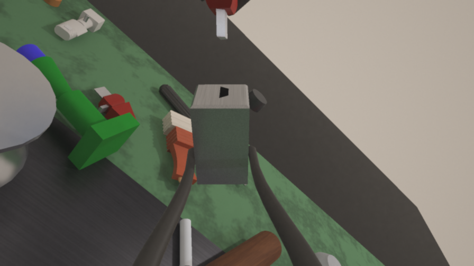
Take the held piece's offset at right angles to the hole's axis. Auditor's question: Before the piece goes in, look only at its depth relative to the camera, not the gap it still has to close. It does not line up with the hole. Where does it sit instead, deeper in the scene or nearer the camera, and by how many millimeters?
Deeper in the scene, 4 mm

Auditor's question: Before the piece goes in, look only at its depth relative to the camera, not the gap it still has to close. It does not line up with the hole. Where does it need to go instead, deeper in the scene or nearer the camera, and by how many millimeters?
Nearer the camera, 4 mm

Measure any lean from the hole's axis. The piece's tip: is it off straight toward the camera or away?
Toward, by 21°.

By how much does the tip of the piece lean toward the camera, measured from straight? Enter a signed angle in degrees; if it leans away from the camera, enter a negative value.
21°

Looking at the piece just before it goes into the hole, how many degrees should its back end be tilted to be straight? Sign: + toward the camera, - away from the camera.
+21°
